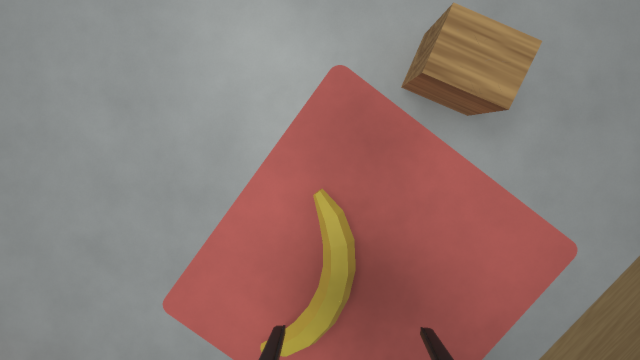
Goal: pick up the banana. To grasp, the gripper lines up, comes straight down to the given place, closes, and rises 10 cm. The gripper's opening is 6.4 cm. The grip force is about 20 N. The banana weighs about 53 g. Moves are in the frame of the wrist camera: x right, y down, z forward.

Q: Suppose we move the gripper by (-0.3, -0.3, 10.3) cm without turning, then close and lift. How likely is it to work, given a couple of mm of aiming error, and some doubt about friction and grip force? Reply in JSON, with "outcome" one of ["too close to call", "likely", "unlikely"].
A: {"outcome": "too close to call"}

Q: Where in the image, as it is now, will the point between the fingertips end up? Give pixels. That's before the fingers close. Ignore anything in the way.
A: (336, 268)

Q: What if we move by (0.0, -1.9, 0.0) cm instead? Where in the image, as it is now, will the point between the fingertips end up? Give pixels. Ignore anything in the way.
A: (352, 289)

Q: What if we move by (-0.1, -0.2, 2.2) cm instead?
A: (347, 309)

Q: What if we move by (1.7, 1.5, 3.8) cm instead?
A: (375, 327)

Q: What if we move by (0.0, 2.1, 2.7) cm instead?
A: (347, 345)

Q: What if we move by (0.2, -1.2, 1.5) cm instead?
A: (352, 293)
